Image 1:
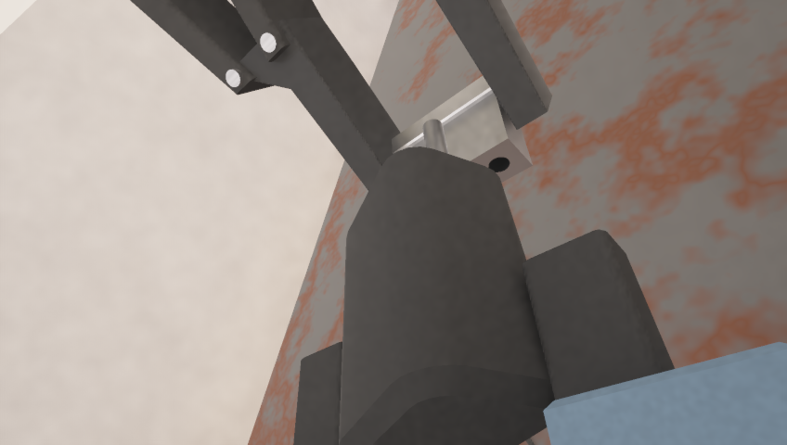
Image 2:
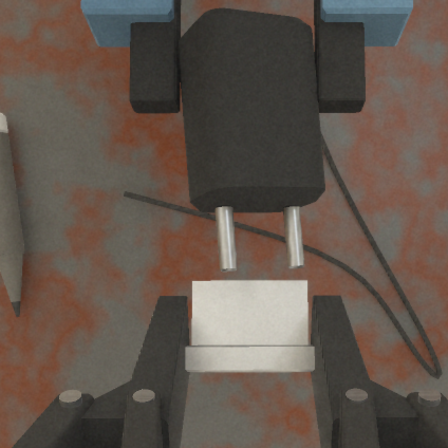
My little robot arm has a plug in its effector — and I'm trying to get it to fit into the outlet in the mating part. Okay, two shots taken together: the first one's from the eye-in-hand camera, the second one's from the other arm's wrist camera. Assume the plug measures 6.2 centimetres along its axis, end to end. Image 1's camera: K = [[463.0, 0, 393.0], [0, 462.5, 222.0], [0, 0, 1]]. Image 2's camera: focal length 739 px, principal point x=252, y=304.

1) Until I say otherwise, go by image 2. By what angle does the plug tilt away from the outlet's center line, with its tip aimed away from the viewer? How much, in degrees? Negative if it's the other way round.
4
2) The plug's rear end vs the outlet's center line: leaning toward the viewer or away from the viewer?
toward
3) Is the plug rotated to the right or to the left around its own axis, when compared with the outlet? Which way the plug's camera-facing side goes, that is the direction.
right
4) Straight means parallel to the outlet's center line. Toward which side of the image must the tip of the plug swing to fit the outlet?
Left
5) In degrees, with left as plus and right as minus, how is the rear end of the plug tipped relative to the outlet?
+4°
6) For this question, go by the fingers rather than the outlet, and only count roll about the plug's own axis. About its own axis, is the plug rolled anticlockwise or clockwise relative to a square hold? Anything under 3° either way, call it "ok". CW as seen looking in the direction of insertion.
anticlockwise
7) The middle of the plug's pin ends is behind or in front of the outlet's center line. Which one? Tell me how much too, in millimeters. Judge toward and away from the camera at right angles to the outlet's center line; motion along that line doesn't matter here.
in front, 16 mm
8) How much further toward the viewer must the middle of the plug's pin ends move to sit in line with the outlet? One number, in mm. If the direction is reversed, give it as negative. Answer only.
-16
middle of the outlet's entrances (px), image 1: x=465, y=183
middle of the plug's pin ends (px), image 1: x=413, y=159
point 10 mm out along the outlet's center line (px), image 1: x=471, y=215
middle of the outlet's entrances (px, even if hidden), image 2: x=249, y=283
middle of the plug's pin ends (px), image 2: x=263, y=269
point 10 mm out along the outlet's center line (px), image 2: x=249, y=247
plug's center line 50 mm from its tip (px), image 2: x=247, y=73
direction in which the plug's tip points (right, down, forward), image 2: [0.08, 1.00, -0.03]
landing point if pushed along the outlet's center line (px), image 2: x=263, y=274
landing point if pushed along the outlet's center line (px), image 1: x=413, y=155
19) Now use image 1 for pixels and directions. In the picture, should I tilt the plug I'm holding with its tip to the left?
No
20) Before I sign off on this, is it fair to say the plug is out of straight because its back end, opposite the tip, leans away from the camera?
No
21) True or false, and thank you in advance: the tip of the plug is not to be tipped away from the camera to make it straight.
True
